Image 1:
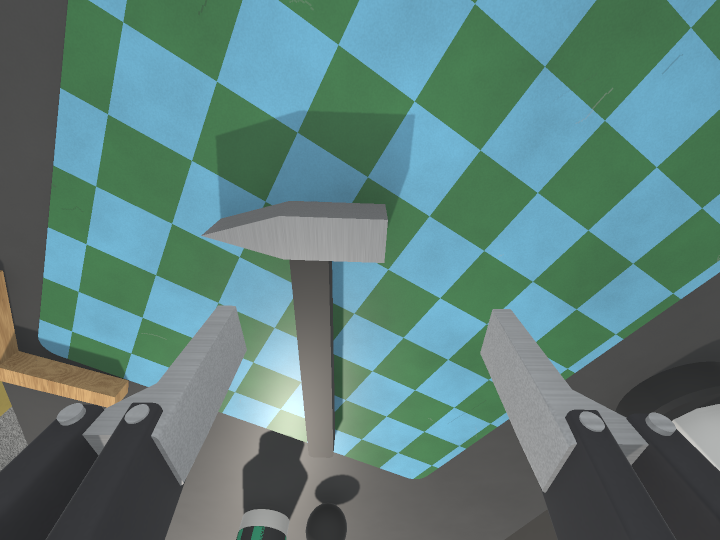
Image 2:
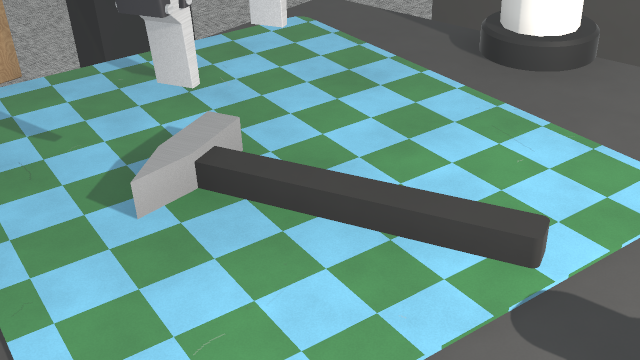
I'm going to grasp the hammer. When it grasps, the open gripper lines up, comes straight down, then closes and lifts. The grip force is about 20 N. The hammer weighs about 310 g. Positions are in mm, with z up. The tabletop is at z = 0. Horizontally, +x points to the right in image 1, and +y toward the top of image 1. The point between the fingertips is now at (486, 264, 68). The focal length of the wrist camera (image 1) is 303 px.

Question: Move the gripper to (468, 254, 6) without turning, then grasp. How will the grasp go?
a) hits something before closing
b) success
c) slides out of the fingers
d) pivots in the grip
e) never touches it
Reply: b

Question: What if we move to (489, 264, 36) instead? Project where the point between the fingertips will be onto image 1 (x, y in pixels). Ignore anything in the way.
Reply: (371, 283)
